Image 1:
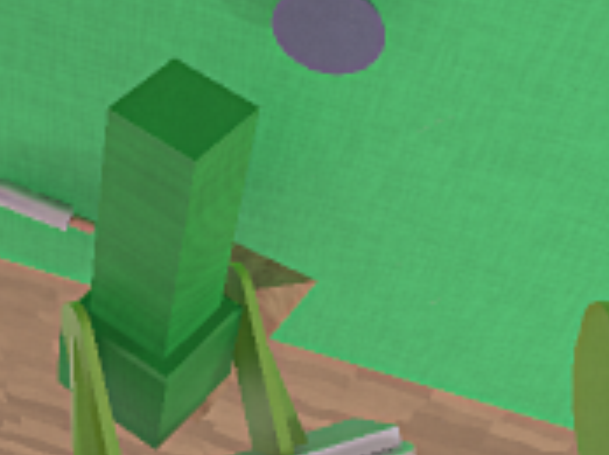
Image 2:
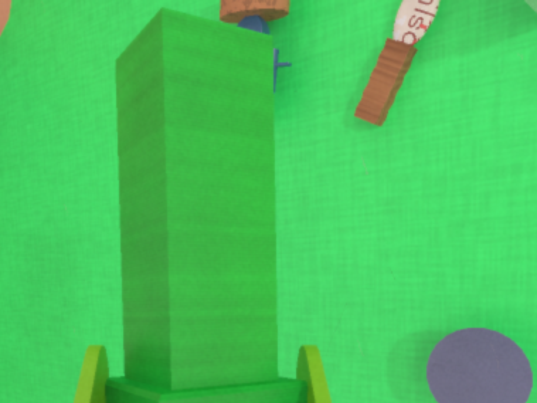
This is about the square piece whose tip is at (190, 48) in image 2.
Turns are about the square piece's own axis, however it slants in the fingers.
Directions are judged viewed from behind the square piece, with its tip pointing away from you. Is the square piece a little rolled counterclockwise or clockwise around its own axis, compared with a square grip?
clockwise
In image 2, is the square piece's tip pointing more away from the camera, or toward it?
away
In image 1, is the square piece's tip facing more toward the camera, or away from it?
toward
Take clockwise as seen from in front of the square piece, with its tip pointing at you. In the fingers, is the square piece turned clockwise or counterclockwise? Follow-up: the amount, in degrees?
counterclockwise, 29 deg
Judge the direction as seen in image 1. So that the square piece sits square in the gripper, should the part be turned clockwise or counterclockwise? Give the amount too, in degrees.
clockwise, 29 deg
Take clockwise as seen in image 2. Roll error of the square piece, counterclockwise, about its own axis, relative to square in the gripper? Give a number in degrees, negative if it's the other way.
-29
